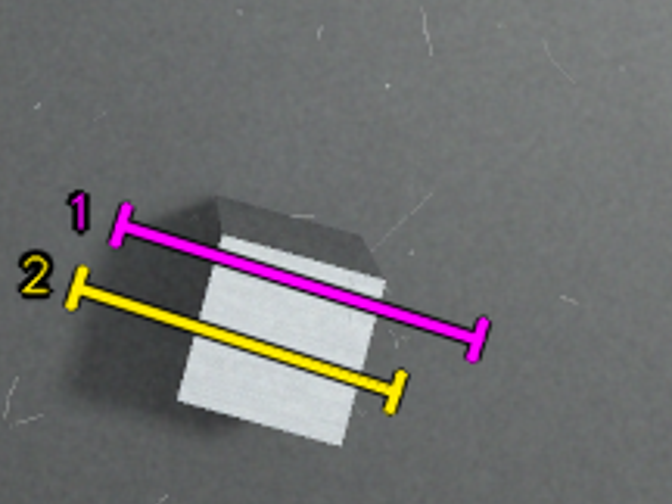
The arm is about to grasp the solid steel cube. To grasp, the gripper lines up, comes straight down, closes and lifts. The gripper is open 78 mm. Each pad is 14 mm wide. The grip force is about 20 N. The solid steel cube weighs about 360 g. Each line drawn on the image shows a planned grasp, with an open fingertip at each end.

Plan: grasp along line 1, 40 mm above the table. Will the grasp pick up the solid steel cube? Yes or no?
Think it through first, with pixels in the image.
Open fingertips: [121, 225] and [477, 339]
Way in: clear.
Between the pads: nothing. They close 4 mm short of it.
Answer: No
